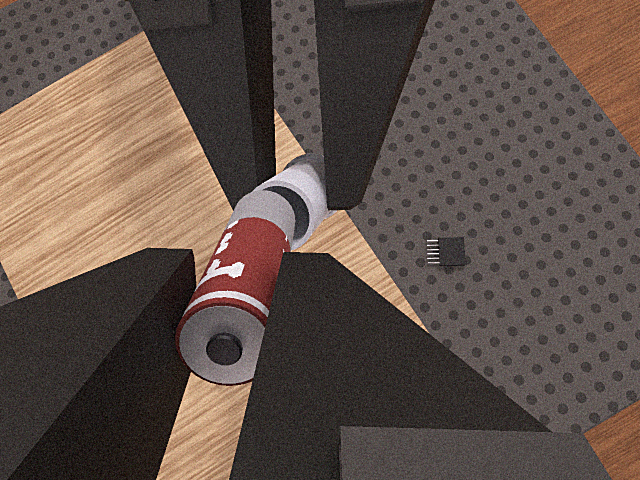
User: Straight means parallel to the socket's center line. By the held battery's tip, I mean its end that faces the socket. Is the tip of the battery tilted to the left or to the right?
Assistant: The tip is tilted to the left.
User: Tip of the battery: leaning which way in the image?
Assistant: Left
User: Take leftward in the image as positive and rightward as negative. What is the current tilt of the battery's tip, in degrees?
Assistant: 12°
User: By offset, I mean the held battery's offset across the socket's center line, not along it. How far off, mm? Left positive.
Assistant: 2.7 mm
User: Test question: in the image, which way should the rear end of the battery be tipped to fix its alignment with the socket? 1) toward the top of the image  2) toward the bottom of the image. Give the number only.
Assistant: 1
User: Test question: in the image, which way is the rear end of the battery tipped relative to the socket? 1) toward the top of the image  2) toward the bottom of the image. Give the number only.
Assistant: 2
